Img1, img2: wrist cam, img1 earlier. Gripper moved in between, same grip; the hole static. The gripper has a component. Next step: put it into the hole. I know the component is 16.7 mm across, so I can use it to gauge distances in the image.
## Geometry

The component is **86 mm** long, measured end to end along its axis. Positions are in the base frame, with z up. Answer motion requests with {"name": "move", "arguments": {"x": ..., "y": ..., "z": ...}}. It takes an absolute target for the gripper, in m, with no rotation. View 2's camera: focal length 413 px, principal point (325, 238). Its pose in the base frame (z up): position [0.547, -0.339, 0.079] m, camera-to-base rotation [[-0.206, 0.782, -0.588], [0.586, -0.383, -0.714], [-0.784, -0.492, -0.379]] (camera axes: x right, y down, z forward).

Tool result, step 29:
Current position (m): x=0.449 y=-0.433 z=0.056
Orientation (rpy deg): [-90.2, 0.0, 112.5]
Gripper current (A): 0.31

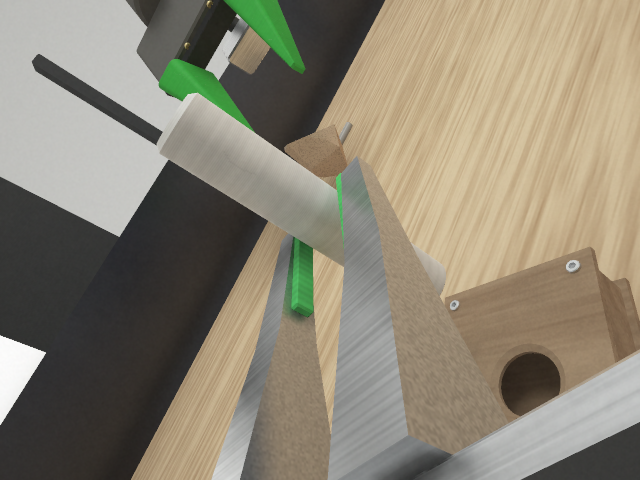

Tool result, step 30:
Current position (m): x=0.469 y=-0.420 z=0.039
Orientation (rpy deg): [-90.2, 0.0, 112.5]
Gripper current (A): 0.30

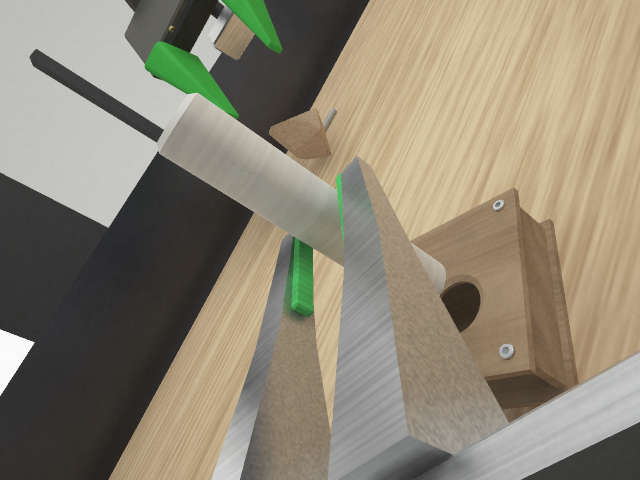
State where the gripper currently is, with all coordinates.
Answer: x=0.469 y=-0.420 z=0.039

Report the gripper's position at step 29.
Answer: x=0.449 y=-0.433 z=0.056

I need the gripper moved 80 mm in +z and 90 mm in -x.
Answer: {"name": "move", "arguments": {"x": 0.379, "y": -0.420, "z": 0.119}}

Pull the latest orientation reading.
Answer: [-90.2, 0.0, 112.5]

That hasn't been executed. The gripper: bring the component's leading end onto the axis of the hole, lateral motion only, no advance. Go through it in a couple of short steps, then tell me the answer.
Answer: Now at x=0.469 y=-0.420 z=0.039
Move by x=0.000 y=-0.001 z=0.000
x: 0.469 + 0.000 = 0.469
y: -0.420 - 0.001 = -0.421
z: 0.039 + 0.000 = 0.039
Answer: {"name": "move", "arguments": {"x": 0.469, "y": -0.421, "z": 0.039}}
